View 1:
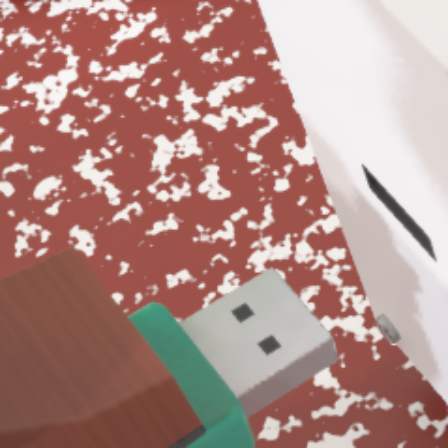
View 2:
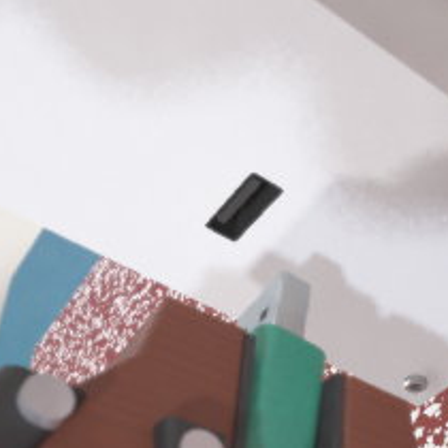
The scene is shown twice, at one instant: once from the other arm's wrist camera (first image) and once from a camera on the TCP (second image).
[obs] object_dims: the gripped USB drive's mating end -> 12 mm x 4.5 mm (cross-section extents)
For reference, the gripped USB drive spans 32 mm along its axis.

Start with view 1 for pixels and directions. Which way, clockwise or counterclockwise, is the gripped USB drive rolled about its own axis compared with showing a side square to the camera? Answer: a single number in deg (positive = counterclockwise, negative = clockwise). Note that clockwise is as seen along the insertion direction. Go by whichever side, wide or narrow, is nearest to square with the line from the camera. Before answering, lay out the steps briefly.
Across its leading end, its midline runs from (276, 277) to (337, 348)
Square to the camera, that would run from (275, 264) to (336, 360)
So it's rolled about 35° counterclockwise
Final answer: 35
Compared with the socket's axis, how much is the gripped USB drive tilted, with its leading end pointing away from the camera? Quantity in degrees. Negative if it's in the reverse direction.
4
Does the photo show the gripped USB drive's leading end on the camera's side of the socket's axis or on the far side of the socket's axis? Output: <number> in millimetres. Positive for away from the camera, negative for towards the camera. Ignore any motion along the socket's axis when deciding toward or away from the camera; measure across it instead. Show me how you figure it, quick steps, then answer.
View 1: leading end at (306, 312), socket at (398, 212)
View 2: leading end at (274, 301), socket at (243, 208)
Let g be the gap along the axis, d the offset away from view 1's camera, and s the offset downward in view 1
s ≈ 3.2 mm
In view 1 it looks 14.1 mm out along the axis: 0.98 g + 0.2 d = 14.1
In view 2 it looks 5.5 mm across the axis (right is positive): 0.5 d + 0.87 s = 5.5
Solving: g = 13.3 mm, d = 5.4 mm
Final answer: 5.4
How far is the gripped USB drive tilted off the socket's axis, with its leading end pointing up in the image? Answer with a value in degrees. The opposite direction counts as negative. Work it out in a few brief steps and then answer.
Leading end at (306, 312)
10 mm back along its center line: (224, 362)
If it were straight, that would be at (226, 367)
The difference has a component of 4.8 px up in the image
At about 9.61 px/mm, that's 4.8 / 9.61 = 0.5 mm
Its rear end leans asin(0.5 / 10) = 3° that way, so its leading end points down in the image
Final answer: -3
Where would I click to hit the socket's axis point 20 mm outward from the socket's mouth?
(238, 320)
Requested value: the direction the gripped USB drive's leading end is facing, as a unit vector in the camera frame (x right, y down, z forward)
[0.78, -0.50, 0.37]
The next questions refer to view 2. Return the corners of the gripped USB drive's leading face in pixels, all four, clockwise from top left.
(284, 268), (313, 284), (265, 332), (237, 317)
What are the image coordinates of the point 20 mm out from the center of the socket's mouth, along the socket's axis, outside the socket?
(230, 320)
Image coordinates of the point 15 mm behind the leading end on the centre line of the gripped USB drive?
(257, 388)
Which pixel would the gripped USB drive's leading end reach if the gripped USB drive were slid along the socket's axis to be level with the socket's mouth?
(280, 230)
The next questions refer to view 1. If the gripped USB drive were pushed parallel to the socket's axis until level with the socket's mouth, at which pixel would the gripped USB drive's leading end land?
(407, 243)
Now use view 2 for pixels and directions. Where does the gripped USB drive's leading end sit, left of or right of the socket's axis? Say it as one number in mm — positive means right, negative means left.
5.4
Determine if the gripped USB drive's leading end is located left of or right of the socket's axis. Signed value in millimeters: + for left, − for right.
-5.4
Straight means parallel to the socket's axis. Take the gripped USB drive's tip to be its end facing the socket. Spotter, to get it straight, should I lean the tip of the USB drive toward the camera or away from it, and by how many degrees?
Toward the camera, 3°
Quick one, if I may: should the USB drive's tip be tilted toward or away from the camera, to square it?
Toward
